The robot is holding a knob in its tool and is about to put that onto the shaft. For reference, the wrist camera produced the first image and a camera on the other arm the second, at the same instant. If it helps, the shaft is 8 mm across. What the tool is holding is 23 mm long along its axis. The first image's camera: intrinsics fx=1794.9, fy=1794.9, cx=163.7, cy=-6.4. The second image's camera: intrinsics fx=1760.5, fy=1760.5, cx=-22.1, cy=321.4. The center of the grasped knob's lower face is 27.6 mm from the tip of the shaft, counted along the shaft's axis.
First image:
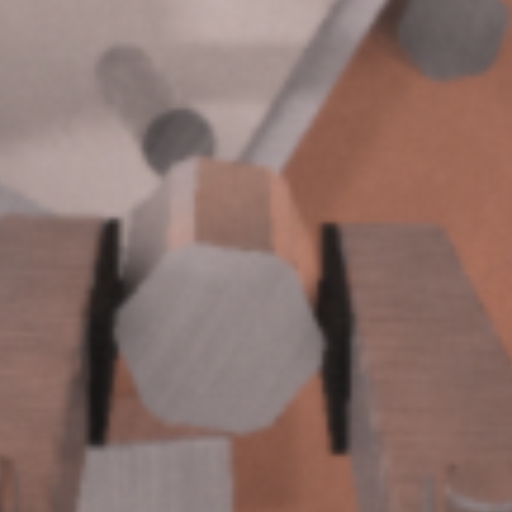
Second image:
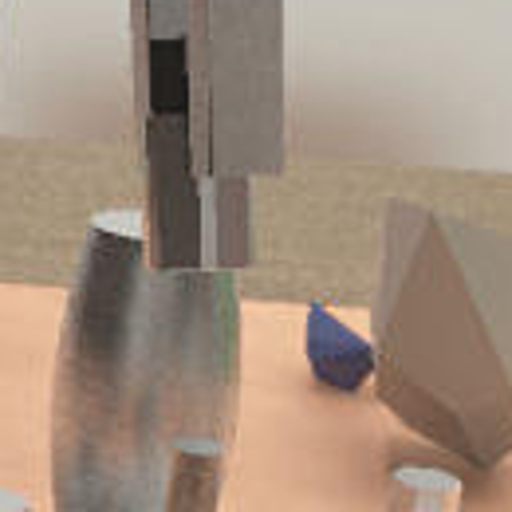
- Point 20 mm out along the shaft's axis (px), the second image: (213, 319)
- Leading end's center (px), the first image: (219, 239)
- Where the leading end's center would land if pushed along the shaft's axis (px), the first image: (170, 170)
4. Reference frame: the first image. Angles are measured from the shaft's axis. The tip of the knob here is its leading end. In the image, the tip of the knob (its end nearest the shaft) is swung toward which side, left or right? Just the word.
right
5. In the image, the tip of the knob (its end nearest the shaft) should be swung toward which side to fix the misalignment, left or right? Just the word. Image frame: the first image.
left
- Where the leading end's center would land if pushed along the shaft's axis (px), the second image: (179, 443)
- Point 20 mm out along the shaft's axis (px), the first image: (214, 190)
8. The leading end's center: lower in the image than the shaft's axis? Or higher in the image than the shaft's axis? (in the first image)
Lower
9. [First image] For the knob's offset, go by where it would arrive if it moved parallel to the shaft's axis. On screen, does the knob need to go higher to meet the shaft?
Yes
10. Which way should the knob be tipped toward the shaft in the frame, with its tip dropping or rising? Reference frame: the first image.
dropping
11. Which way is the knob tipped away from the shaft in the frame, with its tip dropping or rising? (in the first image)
rising
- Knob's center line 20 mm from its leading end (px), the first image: (219, 326)
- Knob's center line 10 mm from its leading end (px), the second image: (197, 200)
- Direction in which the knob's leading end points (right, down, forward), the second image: [0.04, 0.99, 0.10]
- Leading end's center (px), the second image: (199, 268)
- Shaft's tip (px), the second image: (198, 445)
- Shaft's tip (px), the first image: (179, 145)
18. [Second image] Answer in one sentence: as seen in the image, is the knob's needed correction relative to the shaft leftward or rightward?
Its needed correction is rightward.
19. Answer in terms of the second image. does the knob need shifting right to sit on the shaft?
yes
